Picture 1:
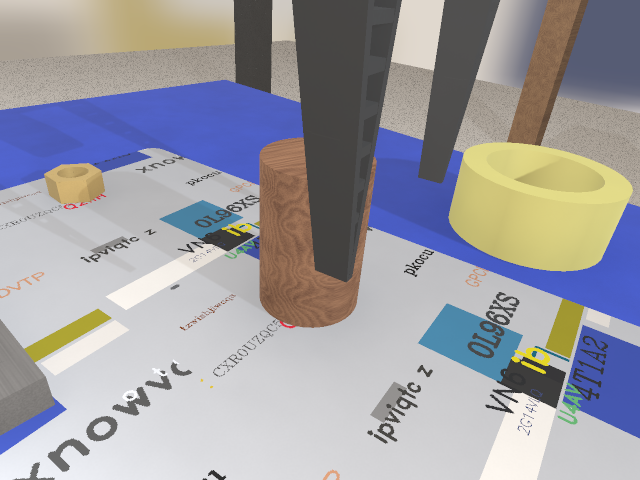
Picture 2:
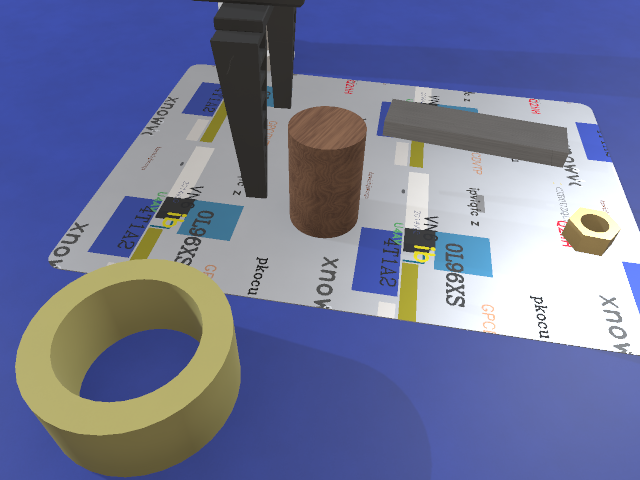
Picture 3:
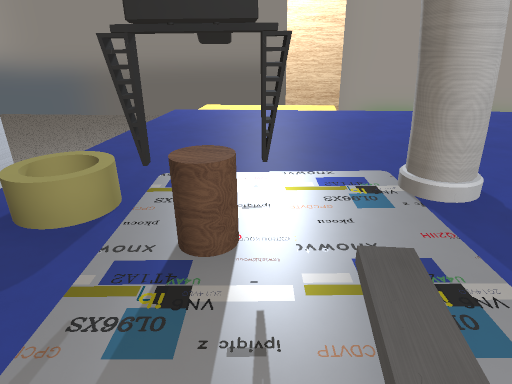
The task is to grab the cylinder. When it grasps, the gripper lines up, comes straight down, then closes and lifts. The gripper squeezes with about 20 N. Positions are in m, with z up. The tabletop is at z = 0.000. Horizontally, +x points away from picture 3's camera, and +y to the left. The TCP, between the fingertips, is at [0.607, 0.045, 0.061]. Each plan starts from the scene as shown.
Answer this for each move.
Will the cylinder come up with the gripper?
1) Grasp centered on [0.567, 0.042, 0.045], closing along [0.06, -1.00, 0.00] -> Yes
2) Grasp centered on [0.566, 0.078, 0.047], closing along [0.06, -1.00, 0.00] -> No
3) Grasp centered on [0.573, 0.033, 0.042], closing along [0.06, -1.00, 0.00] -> Yes
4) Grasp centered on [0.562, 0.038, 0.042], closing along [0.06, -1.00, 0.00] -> Yes
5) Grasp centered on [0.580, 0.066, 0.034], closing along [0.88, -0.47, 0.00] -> No
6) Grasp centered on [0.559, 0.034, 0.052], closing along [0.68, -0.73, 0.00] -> Yes
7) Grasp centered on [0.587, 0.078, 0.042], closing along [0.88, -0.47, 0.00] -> No
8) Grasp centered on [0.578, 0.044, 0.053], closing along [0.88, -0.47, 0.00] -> Yes
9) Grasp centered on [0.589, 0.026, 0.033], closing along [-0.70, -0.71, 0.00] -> No
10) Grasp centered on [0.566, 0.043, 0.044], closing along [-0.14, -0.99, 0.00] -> Yes
